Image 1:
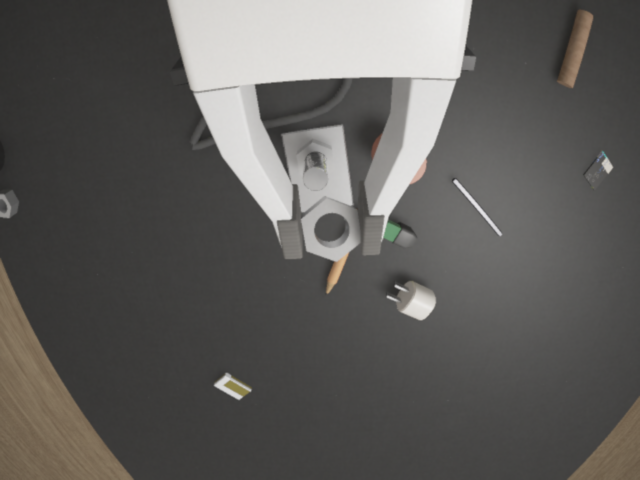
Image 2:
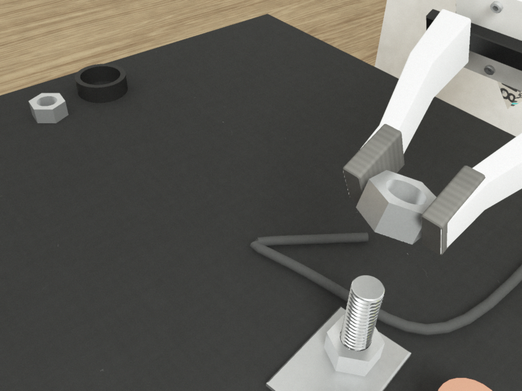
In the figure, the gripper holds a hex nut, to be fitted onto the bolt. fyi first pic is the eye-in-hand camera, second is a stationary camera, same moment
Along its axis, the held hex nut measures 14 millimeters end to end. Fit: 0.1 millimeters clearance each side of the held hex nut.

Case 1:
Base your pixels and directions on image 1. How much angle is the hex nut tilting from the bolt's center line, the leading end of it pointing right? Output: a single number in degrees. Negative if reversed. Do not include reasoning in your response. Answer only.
-4
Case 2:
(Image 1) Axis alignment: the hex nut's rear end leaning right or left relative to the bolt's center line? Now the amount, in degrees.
4° right
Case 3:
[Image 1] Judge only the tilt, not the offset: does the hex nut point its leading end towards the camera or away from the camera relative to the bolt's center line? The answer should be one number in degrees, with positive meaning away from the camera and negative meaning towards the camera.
16
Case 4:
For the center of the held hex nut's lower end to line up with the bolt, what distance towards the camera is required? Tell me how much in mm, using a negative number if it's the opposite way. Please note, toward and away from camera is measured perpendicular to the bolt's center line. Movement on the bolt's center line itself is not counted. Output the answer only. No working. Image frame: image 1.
6.9
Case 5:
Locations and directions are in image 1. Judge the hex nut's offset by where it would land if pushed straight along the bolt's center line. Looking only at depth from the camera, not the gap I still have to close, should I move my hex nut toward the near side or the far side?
Toward the near side.
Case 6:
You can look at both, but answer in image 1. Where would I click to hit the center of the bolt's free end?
(315, 179)
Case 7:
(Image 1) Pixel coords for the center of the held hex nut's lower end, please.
(329, 225)
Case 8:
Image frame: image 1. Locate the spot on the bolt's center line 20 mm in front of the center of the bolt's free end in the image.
(315, 190)
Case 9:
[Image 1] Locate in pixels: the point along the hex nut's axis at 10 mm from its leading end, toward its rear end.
(331, 229)
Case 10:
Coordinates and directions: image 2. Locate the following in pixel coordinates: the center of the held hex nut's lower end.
(391, 220)
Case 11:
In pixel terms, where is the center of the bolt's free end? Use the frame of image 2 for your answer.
(368, 287)
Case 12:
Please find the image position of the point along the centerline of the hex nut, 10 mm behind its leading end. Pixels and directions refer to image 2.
(402, 199)
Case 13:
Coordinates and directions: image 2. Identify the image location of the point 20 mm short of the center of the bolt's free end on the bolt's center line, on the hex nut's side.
(375, 257)
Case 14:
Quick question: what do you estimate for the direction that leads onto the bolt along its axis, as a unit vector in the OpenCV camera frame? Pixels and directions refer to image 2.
[-0.04, 0.76, 0.65]
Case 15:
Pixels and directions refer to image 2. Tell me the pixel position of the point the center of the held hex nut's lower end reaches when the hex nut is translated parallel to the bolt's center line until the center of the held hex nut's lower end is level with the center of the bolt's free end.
(369, 303)
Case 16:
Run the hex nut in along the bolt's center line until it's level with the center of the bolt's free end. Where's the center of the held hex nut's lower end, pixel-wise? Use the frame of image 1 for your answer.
(326, 189)
